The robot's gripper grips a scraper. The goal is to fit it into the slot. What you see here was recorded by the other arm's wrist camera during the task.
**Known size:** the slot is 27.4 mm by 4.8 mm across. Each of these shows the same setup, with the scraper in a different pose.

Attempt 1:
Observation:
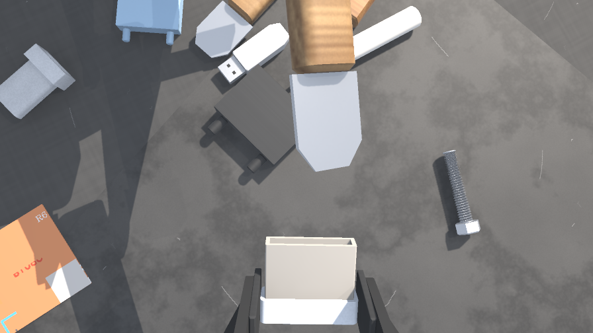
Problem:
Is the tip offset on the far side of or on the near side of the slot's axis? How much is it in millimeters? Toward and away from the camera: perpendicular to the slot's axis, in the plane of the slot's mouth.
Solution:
0 mm

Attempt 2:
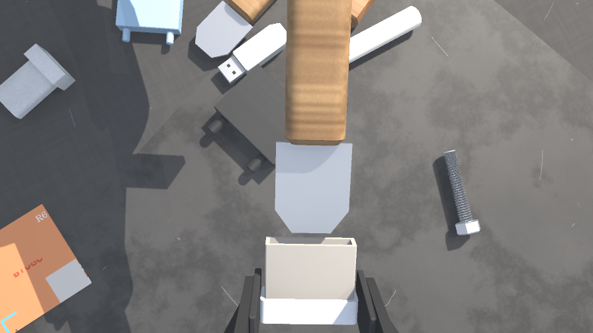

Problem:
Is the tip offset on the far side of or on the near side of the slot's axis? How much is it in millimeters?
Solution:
0 mm

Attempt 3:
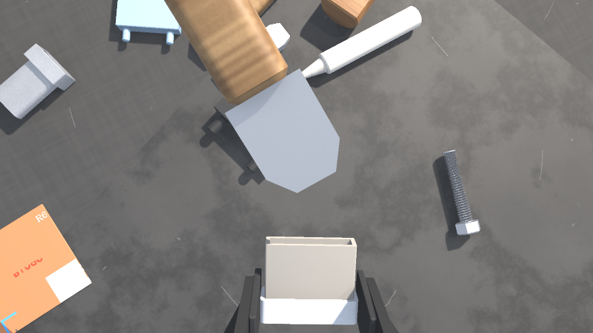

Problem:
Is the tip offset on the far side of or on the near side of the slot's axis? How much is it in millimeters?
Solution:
15 mm to the near side

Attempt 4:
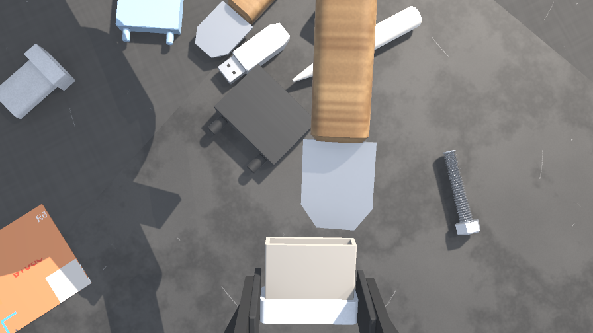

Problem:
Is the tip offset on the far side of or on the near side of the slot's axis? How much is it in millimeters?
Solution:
6 mm to the far side
